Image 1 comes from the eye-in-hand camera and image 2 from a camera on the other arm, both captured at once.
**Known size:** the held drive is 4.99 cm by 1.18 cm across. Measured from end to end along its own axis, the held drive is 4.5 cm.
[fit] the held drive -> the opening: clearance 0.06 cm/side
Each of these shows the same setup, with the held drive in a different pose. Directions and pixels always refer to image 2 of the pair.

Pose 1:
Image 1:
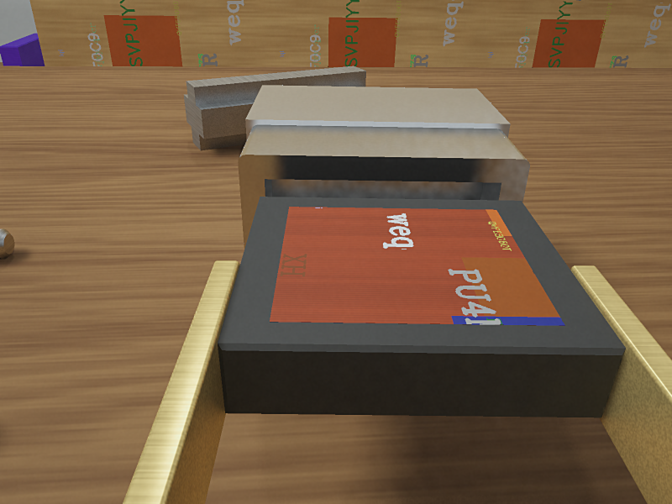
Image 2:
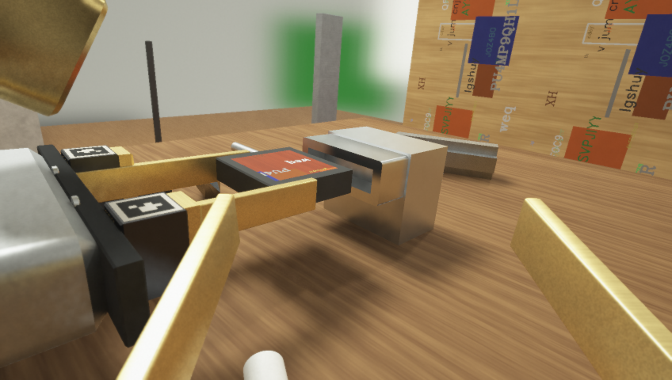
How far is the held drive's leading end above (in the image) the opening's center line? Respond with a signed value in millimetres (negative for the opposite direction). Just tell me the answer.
3
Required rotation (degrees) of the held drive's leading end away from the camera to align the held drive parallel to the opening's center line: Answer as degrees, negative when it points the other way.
0.0
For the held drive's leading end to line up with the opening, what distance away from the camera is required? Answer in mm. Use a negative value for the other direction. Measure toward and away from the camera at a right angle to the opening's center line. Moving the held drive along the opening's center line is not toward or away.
1
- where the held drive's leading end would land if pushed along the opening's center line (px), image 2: (337, 164)

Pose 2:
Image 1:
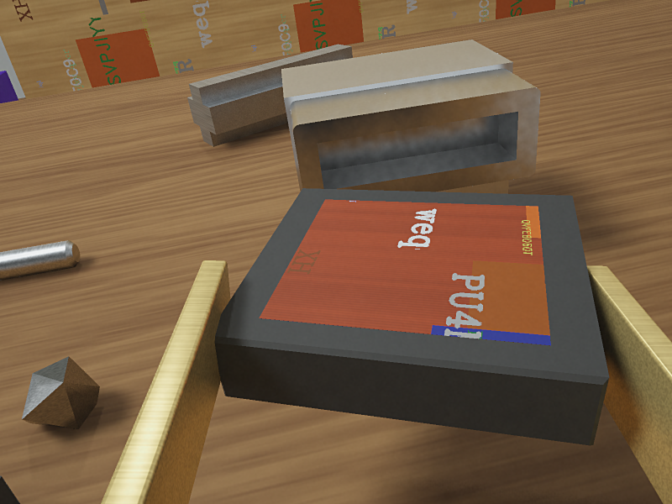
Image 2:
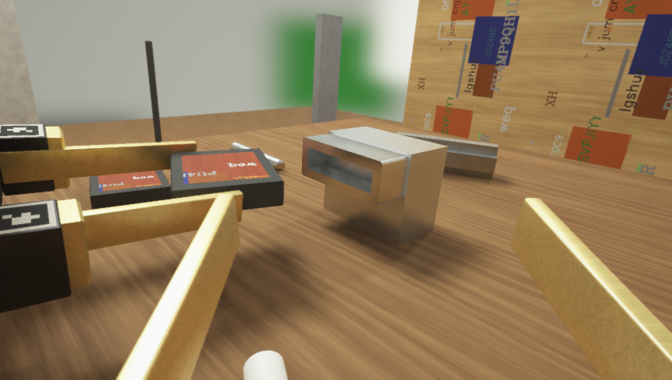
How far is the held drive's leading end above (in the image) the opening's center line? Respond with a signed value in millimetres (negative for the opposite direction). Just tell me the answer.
5
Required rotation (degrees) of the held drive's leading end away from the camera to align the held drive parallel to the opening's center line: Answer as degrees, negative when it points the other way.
19.6
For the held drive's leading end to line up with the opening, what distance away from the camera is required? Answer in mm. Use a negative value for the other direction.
-6
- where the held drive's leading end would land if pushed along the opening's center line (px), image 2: (328, 162)
